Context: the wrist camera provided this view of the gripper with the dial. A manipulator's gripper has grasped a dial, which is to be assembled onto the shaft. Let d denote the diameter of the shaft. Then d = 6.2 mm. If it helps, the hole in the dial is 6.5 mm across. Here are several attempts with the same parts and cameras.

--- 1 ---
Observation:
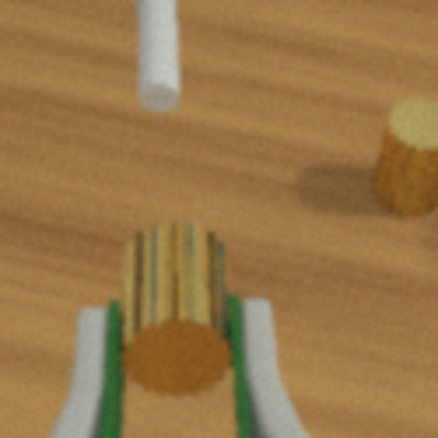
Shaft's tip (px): (158, 98)
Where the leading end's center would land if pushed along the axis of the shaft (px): (170, 97)
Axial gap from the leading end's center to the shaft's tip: 31 mm

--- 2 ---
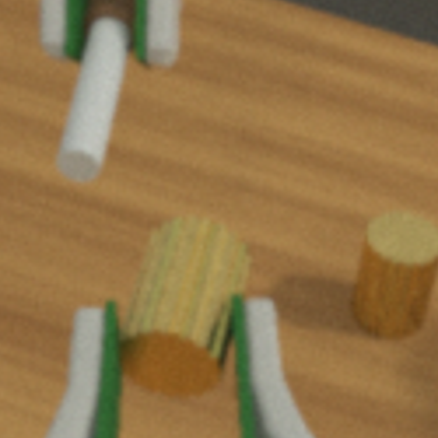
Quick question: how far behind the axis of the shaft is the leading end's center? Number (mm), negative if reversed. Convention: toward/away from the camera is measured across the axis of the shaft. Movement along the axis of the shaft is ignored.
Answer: 1
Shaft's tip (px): (78, 165)
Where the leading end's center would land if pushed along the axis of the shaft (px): (208, 199)
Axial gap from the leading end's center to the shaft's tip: 11 mm

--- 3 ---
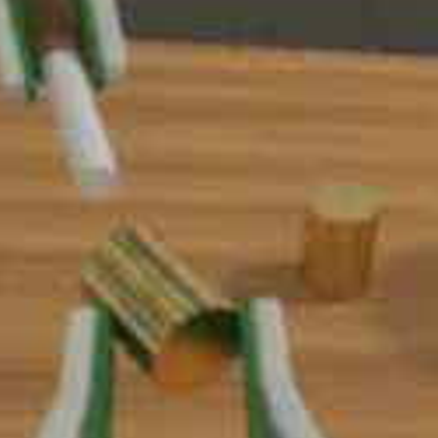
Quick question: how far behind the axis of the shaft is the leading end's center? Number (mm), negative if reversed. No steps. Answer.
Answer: 2
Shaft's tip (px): (98, 182)
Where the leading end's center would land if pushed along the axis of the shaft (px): (99, 193)
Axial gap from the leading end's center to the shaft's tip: 18 mm

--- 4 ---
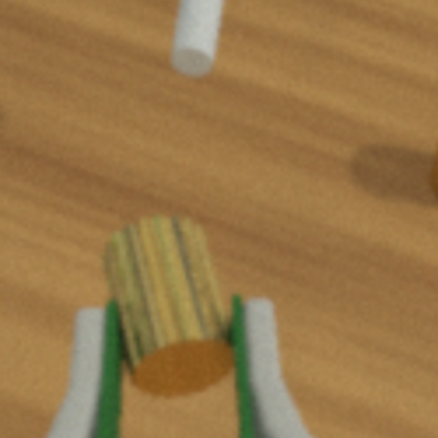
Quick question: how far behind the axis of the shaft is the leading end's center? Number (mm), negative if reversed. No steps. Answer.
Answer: 5
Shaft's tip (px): (191, 61)
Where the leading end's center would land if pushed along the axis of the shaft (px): (181, 83)
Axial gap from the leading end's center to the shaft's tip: 30 mm

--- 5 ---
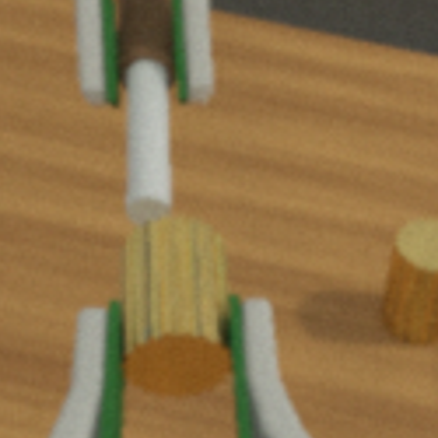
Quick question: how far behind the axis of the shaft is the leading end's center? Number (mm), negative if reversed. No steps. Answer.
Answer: 0
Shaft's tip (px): (148, 212)
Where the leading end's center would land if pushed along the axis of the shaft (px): (173, 214)
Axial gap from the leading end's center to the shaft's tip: 7 mm

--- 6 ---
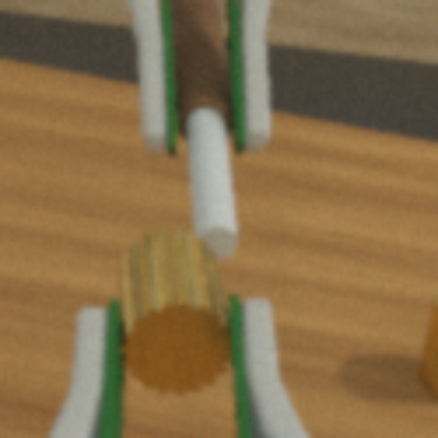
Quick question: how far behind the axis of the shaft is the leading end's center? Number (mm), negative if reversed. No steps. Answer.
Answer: 1
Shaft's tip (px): (216, 243)
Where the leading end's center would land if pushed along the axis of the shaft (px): (168, 249)
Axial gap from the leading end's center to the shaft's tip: 5 mm

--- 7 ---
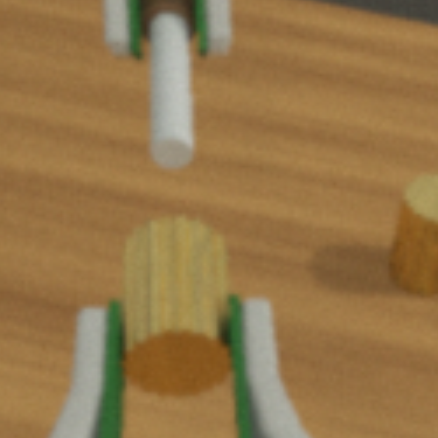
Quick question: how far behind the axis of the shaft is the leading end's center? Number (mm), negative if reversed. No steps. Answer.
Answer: 0
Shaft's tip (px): (172, 153)
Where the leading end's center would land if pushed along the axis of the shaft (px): (172, 153)
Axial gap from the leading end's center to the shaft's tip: 21 mm
